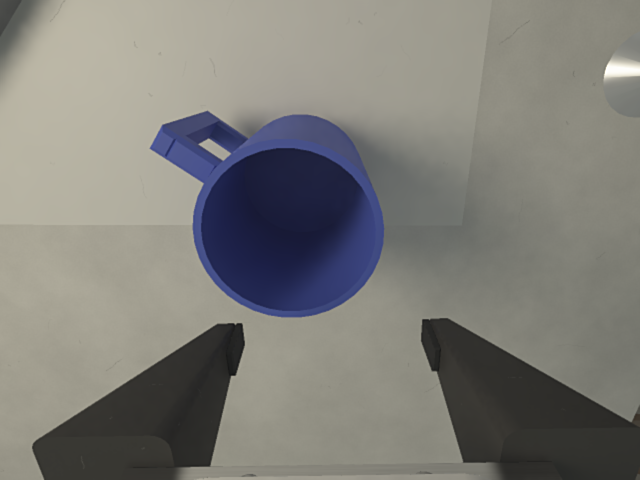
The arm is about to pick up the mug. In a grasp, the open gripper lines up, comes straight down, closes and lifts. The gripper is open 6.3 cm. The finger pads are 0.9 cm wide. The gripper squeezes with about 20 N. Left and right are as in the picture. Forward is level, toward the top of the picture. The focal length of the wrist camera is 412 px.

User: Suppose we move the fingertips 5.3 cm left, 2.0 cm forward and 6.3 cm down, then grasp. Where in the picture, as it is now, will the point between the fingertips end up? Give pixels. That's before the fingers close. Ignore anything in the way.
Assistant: (220, 218)

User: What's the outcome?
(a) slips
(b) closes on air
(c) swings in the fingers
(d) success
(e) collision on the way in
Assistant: d

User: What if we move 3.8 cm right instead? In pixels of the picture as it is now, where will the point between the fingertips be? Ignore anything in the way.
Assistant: (439, 332)

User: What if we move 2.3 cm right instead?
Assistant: (397, 331)
